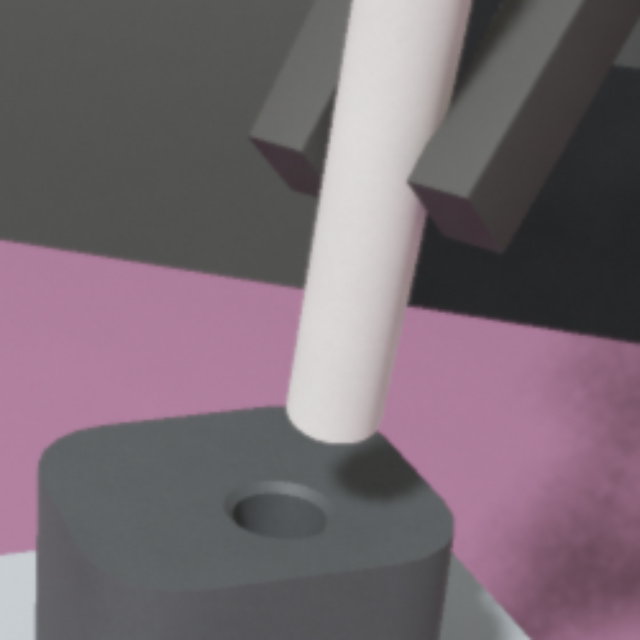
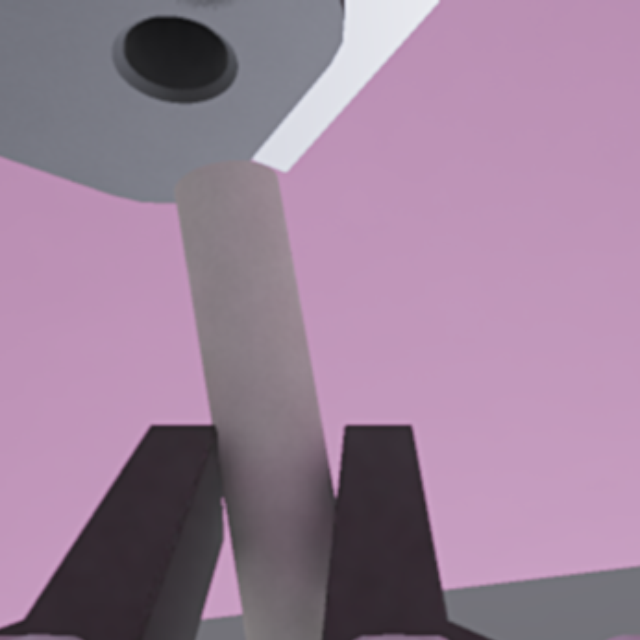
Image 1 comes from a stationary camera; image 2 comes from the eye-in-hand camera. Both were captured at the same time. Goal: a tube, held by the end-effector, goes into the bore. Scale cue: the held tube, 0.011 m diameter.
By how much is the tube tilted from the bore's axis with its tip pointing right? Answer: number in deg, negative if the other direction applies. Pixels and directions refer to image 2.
-12.4
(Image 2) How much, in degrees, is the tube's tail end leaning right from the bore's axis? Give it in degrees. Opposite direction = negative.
12.4
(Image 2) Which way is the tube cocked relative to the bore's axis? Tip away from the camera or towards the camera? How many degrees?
8.7° towards
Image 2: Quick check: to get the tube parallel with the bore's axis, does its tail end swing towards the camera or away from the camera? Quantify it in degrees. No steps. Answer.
8.7° towards
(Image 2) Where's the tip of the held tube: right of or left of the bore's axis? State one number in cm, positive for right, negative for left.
0.65
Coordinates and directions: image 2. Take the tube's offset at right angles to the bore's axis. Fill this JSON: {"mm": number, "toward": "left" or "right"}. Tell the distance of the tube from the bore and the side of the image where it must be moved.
{"mm": 6.5, "toward": "left"}
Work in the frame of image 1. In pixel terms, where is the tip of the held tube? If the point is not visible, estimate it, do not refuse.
[334, 410]
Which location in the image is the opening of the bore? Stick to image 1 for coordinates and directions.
[279, 509]
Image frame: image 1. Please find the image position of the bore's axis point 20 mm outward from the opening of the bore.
[292, 365]
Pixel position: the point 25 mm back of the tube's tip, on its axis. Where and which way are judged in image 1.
[366, 242]
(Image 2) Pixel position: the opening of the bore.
[175, 61]
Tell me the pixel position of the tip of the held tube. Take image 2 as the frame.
[226, 186]
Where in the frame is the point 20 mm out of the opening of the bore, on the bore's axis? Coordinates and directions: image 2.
[162, 211]
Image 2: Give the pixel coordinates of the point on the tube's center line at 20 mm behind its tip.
[256, 363]
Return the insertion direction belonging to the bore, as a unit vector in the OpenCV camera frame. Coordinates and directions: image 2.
[0.00, -0.92, 0.40]
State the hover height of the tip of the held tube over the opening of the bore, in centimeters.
1.65
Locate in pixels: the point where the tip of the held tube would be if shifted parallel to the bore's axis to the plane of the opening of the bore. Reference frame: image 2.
[234, 64]
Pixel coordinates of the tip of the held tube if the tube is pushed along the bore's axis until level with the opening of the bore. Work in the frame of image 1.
[322, 530]
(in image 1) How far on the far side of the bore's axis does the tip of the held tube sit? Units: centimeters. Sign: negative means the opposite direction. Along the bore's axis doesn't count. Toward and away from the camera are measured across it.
-0.38
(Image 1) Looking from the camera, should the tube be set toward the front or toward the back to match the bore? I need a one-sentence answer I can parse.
It should be set toward the back.
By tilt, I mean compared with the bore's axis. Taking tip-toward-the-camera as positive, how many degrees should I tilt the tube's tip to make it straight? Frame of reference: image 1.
14.8 degrees
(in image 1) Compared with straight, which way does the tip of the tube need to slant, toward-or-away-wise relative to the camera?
Toward the camera
